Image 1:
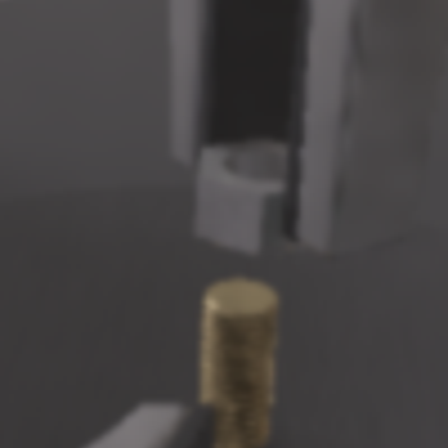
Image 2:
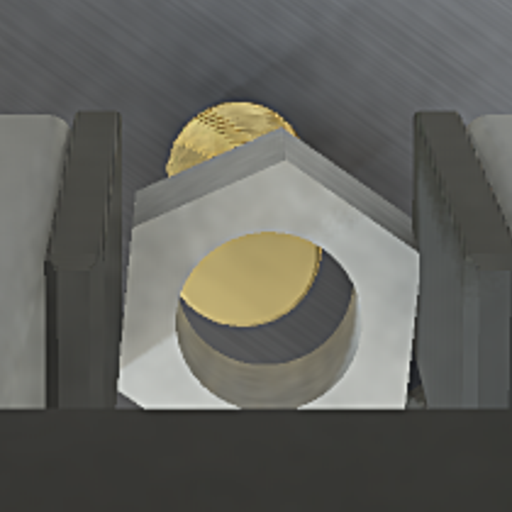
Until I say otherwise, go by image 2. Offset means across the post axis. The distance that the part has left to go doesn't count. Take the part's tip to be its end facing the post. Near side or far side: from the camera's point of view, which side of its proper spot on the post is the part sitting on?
Near side
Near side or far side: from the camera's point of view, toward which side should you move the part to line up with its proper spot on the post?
Far side
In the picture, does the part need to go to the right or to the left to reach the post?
It needs to go to the left.
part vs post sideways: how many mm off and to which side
1.0 mm, right
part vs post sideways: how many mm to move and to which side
1.0 mm, left
